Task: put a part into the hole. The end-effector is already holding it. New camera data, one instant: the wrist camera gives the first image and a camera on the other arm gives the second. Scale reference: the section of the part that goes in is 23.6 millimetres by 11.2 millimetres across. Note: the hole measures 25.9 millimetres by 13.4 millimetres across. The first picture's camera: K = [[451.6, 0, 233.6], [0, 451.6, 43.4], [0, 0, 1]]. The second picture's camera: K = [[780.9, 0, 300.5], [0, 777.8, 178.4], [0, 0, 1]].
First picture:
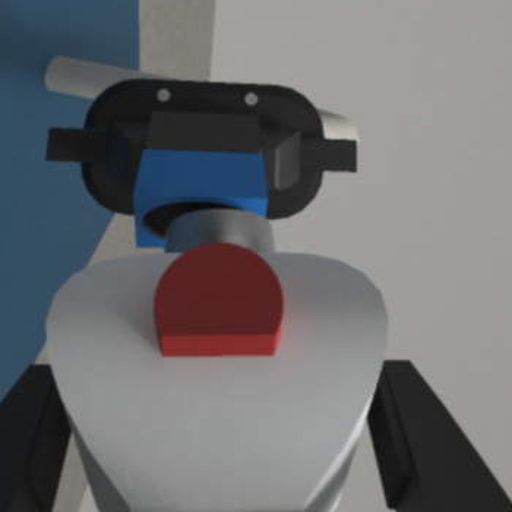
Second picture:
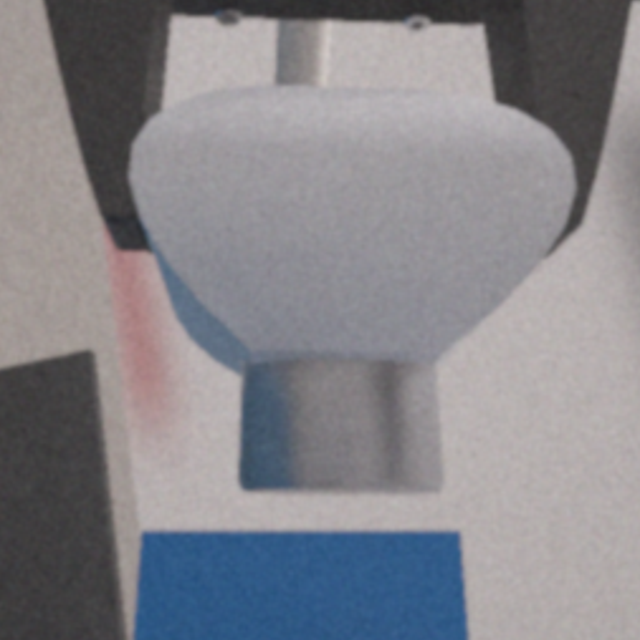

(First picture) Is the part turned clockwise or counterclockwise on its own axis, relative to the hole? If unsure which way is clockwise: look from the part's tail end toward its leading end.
Counterclockwise
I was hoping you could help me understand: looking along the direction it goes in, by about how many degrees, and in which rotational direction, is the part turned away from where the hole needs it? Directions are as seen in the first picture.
3.0° counterclockwise
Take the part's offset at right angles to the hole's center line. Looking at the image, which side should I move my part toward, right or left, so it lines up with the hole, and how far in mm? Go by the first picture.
Left, 4.7 mm
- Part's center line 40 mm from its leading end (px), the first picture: (218, 454)
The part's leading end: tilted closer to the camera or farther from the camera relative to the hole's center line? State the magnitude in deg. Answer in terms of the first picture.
0.0 degrees
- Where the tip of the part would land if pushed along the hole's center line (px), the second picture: (342, 532)
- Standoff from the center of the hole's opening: 4.1 mm
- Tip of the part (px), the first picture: (220, 225)
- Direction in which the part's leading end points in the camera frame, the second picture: [0.00, 0.90, -0.43]
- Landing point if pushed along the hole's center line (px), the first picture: (220, 211)
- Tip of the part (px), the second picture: (342, 492)
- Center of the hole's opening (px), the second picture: (301, 531)
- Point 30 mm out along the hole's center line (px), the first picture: (191, 363)
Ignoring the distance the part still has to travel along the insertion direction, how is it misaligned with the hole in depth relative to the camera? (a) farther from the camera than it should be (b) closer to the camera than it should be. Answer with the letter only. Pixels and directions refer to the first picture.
b
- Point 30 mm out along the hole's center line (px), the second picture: (301, 262)
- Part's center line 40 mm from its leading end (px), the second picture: (335, 174)
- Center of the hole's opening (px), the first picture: (199, 223)
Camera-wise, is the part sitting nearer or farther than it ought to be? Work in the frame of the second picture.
farther
